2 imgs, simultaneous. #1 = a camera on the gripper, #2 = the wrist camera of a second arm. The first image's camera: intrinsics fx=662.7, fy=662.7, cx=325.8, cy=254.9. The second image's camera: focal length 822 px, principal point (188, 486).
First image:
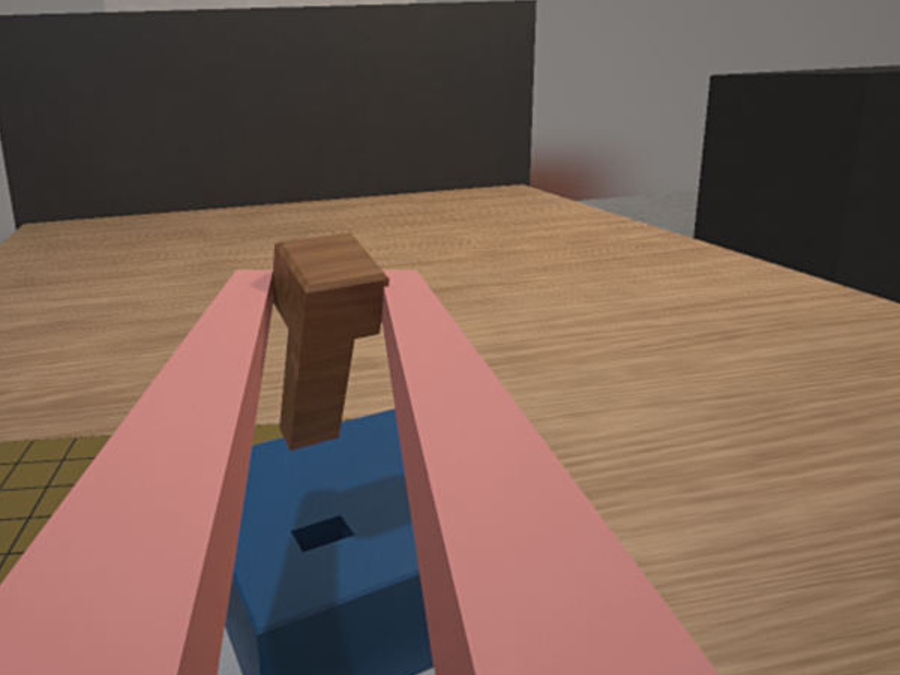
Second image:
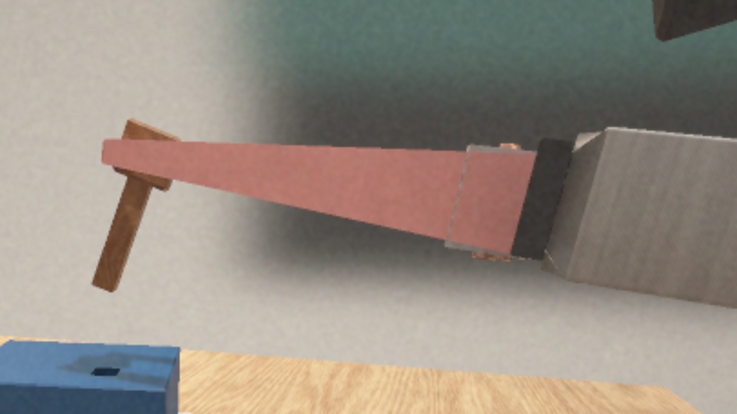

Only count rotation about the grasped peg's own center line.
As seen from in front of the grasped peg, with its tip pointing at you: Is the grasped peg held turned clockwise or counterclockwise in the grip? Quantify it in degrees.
23° clockwise
